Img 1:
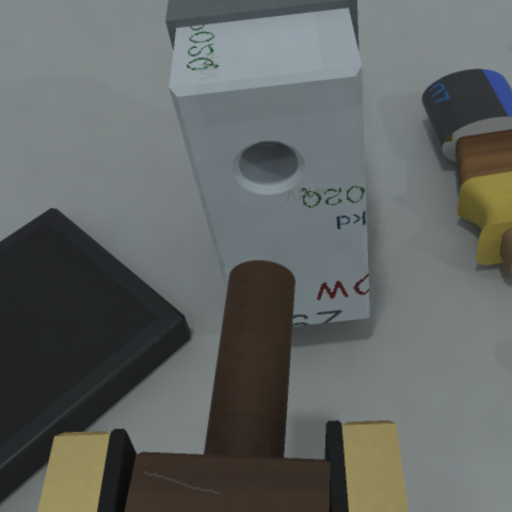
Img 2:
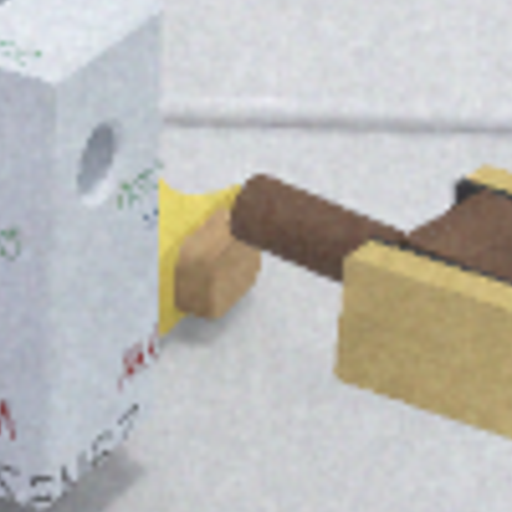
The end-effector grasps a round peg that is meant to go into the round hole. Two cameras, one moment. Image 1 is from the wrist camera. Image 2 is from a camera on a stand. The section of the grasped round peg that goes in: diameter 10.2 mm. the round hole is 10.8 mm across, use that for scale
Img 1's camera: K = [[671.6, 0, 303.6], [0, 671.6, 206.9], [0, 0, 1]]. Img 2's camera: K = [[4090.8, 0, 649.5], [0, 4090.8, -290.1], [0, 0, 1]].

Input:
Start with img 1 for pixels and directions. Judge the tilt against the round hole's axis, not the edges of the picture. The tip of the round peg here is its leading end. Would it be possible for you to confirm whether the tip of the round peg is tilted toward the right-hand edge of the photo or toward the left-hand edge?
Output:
It is tilted toward the right-hand edge.
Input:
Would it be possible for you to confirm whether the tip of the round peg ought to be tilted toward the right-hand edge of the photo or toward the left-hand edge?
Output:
It ought to be tilted toward the left-hand edge.
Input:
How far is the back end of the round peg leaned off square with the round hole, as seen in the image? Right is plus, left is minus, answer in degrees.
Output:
-6°
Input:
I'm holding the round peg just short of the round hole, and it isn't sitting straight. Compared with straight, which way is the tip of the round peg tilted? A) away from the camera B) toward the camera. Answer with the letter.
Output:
B
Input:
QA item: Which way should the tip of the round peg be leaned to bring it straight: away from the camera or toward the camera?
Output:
The tip should be leaned 4° away from the camera.
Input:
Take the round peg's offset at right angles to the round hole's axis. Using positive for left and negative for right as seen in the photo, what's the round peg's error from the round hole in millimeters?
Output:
+1.9 mm
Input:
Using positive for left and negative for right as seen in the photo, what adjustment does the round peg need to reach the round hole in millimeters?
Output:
-1.9 mm
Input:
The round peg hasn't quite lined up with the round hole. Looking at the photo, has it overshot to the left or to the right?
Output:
It has overshot to the left.
